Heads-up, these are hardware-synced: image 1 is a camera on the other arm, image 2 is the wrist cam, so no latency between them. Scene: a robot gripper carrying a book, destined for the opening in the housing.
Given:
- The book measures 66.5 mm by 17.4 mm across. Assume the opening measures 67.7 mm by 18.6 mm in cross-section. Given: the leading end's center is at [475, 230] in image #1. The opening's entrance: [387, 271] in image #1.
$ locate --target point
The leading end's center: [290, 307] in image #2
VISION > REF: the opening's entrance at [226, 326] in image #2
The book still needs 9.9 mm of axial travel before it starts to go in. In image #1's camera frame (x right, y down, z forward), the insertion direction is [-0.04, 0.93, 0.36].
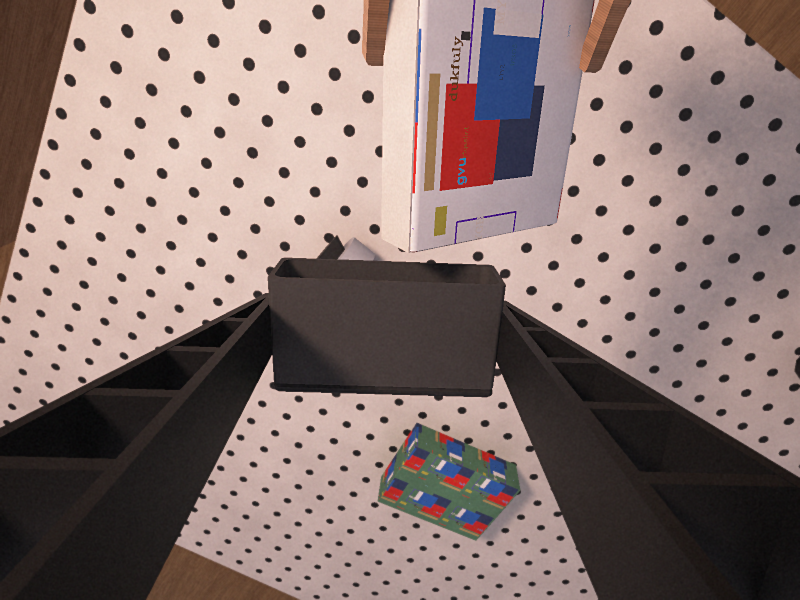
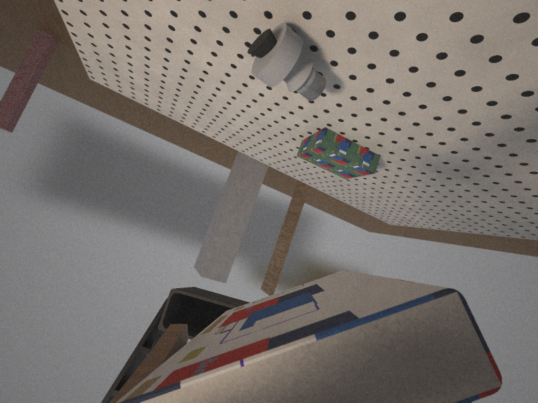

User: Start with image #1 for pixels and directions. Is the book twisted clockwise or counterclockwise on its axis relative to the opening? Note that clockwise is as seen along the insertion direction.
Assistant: Counterclockwise
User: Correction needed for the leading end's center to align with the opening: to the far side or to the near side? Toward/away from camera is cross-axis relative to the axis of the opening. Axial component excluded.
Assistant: Near side
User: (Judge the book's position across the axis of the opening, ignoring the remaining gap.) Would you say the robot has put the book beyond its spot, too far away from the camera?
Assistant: Yes
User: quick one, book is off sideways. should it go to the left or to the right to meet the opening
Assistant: to the left
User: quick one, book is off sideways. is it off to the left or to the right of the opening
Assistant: to the right
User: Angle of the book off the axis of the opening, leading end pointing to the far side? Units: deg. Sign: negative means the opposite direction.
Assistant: 4
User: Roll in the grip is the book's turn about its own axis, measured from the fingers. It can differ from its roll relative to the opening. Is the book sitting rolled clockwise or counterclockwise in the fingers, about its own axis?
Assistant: Counterclockwise
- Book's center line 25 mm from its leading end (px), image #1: [482, 155]
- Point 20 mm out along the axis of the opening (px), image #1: [389, 207]
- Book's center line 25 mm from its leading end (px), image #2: [291, 318]
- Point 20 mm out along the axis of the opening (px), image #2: [218, 333]
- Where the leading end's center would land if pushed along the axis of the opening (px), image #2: [290, 305]
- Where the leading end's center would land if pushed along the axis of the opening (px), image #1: [472, 257]
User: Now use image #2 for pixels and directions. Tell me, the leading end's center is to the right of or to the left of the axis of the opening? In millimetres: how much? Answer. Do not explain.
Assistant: 33.3 mm right
